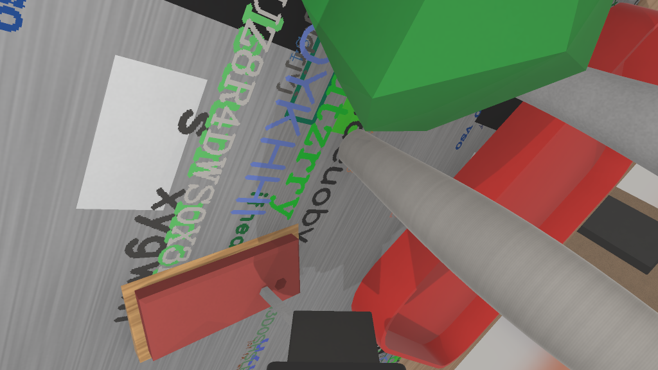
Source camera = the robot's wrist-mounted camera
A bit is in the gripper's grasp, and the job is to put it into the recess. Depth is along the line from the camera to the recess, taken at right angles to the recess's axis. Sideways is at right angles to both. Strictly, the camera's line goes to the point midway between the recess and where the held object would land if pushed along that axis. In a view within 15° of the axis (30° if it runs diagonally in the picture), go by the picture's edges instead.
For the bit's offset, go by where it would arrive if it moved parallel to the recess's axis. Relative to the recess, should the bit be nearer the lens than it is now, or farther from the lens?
Farther
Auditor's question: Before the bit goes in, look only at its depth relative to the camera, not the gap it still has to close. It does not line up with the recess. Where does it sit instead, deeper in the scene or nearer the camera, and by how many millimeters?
Nearer the camera, 3.2 mm
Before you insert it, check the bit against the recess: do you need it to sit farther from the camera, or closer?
Farther
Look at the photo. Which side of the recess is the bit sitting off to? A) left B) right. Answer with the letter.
A
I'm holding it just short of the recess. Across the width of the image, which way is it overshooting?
To the left.
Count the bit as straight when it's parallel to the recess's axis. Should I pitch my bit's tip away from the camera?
No.
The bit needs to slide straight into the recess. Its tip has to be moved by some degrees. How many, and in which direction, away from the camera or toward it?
2.9 degrees, toward the camera.
